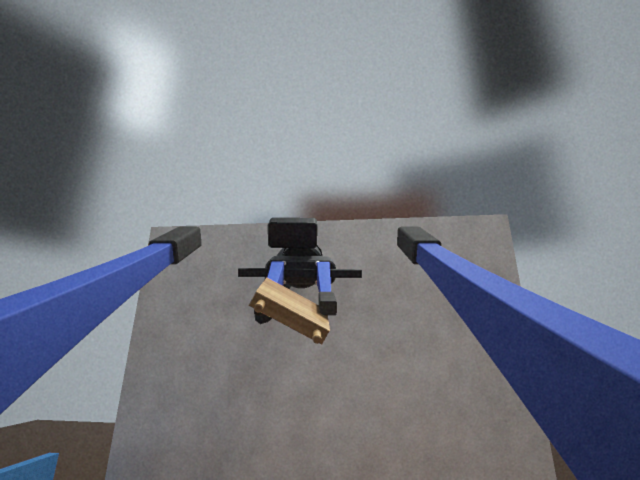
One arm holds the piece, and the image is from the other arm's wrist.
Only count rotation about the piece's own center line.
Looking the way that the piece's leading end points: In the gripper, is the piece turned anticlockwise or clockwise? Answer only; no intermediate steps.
Anticlockwise
